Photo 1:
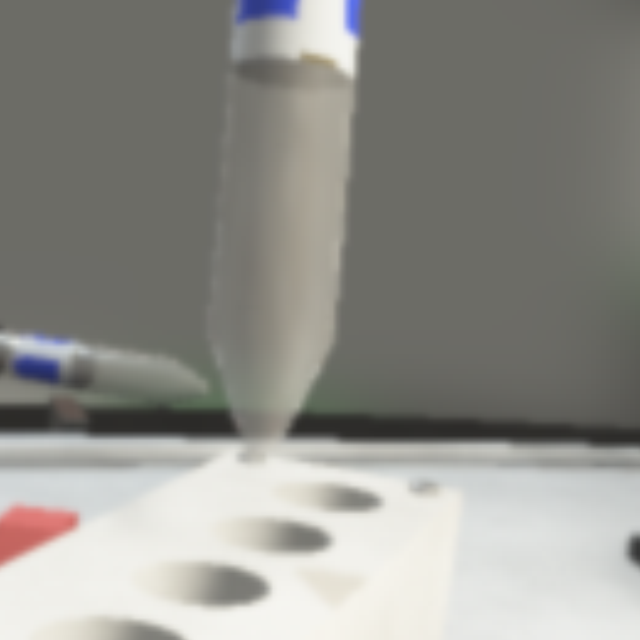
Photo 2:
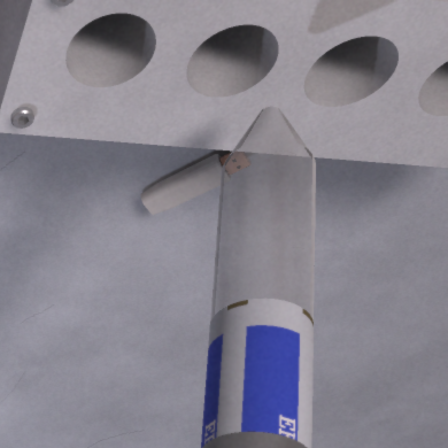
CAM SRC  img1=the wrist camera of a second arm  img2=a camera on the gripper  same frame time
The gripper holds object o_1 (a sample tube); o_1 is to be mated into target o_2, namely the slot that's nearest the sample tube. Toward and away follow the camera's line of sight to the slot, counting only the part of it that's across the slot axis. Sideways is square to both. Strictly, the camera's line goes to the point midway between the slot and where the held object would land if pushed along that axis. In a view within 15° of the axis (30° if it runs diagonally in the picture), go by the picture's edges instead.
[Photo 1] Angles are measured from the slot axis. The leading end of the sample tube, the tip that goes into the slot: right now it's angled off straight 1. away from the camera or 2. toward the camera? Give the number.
2
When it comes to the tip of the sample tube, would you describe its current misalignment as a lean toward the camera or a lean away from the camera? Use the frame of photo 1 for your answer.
Toward
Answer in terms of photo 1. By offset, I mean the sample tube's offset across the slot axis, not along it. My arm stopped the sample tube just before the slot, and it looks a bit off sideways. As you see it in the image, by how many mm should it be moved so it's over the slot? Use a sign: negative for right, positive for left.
-2.9 mm
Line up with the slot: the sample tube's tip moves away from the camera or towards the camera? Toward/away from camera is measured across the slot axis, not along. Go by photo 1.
away
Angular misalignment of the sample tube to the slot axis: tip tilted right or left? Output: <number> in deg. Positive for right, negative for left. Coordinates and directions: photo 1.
-1
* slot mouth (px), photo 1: (271,534)
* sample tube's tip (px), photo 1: (259,448)
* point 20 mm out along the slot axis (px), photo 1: (283,401)
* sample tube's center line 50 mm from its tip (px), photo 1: (289,103)
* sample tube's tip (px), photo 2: (270,114)
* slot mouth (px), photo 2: (231,62)
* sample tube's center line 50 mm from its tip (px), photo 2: (261,308)
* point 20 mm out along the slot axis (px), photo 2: (250,129)
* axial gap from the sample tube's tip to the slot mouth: 14.0 mm
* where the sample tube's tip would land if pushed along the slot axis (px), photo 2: (256,68)
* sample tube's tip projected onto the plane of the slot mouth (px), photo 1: (250,543)
